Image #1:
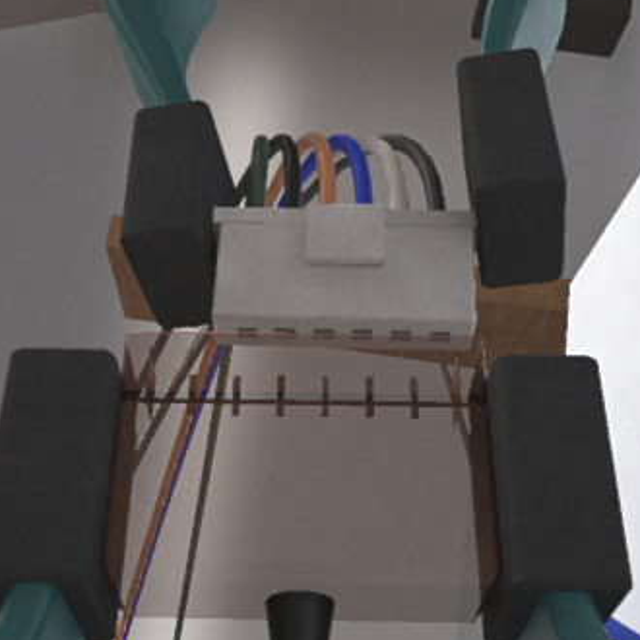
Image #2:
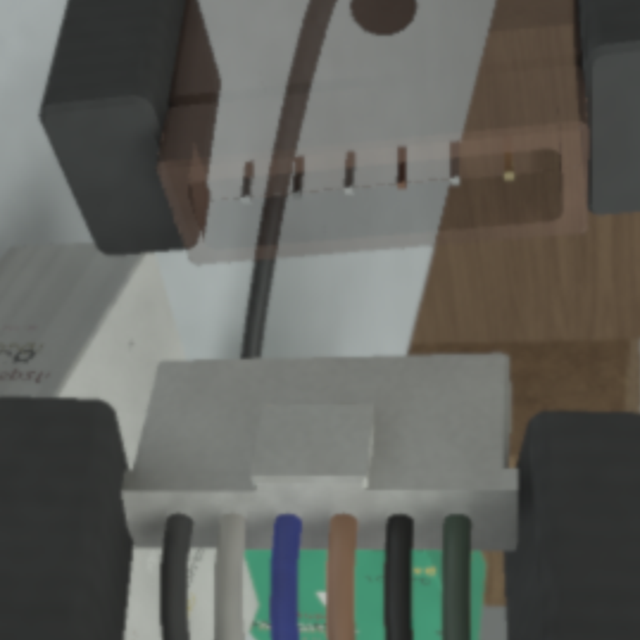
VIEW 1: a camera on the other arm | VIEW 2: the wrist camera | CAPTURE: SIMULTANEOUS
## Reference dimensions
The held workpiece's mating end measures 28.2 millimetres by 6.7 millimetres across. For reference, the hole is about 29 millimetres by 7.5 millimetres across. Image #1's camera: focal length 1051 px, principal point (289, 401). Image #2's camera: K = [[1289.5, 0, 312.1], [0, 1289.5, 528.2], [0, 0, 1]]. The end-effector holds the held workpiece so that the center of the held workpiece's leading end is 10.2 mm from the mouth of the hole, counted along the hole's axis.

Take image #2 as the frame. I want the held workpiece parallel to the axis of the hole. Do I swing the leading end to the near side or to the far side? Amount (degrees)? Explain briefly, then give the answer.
Leading end at (334, 383)
10 mm back along its center line: (321, 479)
If it were straight, that would be at (327, 486)
The difference has a component of 6.4 px to the near side
At about 7.25 px/mm, that's 6.4 / 7.25 = 0.9 mm
Its rear end leans asin(0.9 / 10) = 5° that way, so its leading end points to the far side
Answer: 5° to the near side
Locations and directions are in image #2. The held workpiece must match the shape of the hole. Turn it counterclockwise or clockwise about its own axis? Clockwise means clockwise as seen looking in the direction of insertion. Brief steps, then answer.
Across its leading end, its midline runs from (166, 386) to (509, 380)
Matched to the hole, that would run from (167, 390) to (509, 376)
So it's rolled about 2° clockwise
Answer: counterclockwise
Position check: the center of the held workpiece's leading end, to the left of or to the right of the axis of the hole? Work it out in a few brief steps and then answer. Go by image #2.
Leading end at (334, 383), hole at (374, 201)
Gap along the axis ≈ 10.2 mm
Pushed straight in, it lands at (340, 289)
Its miss has a component of 29.3 px left
Scale that way ≈ 12.22 px/mm
Offset = 29.3 / 12.22 = 2.4 mm
Answer: left
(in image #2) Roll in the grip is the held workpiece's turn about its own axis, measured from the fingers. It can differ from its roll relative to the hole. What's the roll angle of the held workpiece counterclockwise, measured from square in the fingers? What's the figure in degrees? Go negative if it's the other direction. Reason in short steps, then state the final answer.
Across its leading end, its midline runs from (166, 386) to (509, 380)
Square in the fingers, that would run from (162, 369) to (508, 398)
So it's rolled about 8° counterclockwise
Answer: 8
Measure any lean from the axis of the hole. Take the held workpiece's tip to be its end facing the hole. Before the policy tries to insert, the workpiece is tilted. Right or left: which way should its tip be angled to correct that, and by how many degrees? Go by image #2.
Left, 3 degrees
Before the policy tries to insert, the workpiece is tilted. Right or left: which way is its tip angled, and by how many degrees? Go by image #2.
Right, 3 degrees
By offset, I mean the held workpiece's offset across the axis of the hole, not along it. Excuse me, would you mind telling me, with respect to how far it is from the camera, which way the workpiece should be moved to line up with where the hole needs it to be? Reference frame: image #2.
Nearer the camera
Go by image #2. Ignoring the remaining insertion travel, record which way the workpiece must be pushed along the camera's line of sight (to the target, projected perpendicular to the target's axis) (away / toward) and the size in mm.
Toward, 10.2 mm
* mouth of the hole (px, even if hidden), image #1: (303, 364)
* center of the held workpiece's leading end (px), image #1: (342, 334)
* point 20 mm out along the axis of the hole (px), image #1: (305, 206)
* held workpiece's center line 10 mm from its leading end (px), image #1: (345, 257)
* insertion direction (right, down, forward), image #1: [-0.02, 0.86, -0.51]
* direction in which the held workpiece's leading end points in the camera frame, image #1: [-0.05, 0.90, -0.43]
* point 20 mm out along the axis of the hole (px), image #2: (364, 405)
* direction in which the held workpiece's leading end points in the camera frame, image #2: [0.10, -0.80, 0.60]
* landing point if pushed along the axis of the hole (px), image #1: (343, 415)
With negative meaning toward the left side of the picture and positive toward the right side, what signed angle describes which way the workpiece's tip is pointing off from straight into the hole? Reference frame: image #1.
-2°
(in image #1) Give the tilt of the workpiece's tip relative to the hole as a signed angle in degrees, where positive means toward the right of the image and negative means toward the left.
-2°
